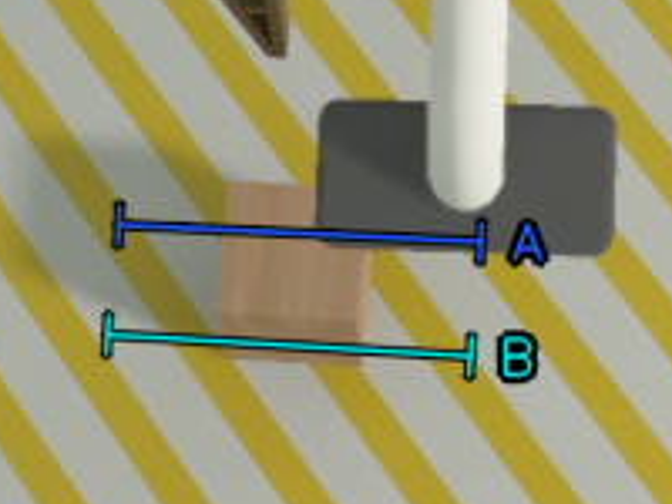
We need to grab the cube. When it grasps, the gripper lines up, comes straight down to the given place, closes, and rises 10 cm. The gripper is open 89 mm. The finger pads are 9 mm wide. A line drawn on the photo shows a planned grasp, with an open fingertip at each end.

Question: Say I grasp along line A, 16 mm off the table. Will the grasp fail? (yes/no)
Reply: no
